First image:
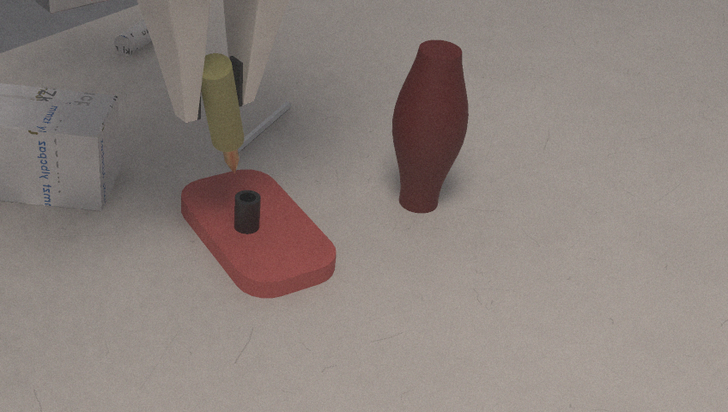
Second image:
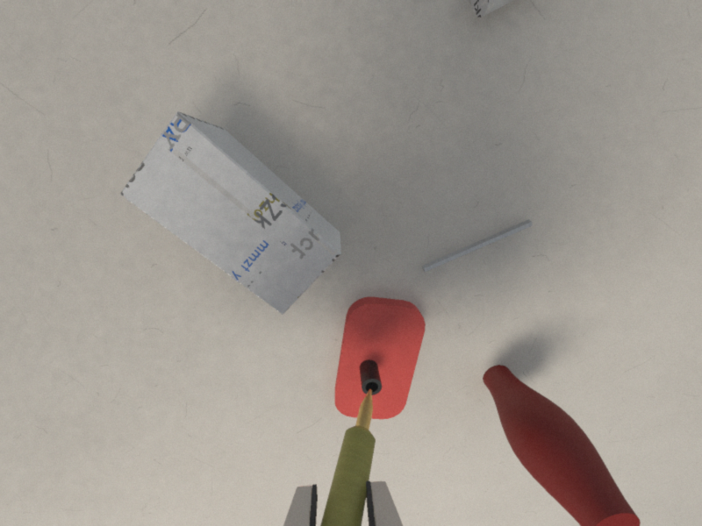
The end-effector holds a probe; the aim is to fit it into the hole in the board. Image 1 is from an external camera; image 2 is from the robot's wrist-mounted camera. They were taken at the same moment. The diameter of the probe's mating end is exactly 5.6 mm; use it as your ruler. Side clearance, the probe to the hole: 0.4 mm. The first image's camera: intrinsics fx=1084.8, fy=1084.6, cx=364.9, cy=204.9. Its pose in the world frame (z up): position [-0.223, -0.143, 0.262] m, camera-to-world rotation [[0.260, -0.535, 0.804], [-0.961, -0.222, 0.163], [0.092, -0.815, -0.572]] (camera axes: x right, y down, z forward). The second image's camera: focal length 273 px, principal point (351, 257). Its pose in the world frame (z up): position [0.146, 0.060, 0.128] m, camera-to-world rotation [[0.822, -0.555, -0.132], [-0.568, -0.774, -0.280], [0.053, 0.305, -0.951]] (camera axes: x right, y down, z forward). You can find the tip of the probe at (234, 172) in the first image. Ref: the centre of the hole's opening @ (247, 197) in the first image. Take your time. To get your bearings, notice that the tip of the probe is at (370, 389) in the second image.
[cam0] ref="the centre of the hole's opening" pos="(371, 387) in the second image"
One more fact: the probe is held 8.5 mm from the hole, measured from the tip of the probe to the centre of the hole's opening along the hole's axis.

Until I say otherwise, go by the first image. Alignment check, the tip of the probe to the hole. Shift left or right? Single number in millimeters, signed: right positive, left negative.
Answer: 5.4

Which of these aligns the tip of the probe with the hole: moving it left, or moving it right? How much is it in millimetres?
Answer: right, 5.4 mm

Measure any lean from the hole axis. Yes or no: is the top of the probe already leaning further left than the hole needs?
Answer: yes

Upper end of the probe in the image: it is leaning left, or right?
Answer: left

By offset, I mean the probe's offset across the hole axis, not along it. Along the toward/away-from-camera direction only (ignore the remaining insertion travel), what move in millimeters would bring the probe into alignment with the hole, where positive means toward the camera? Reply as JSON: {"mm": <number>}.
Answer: {"mm": 4.3}

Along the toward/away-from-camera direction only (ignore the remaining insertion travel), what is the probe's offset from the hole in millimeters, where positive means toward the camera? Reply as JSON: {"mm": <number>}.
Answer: {"mm": -4.3}

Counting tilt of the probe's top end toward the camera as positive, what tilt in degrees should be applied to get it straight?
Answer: -20°

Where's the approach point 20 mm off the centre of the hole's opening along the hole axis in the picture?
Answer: (249, 153)

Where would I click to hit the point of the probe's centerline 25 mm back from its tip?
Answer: (226, 131)

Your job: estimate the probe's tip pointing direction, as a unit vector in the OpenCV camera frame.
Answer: [0.02, 0.57, 0.82]

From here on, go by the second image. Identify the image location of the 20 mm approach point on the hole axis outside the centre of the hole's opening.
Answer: (377, 423)

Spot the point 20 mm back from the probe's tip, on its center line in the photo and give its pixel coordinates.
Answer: (360, 435)

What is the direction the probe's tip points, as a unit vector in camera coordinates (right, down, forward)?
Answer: [0.25, -0.48, 0.84]

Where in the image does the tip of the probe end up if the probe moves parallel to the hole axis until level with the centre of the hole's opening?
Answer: (368, 376)

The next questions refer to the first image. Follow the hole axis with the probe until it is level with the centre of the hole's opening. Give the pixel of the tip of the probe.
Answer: (233, 190)

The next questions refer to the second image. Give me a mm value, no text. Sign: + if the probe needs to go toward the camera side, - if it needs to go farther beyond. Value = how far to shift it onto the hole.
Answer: -6.8

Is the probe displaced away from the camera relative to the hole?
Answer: No
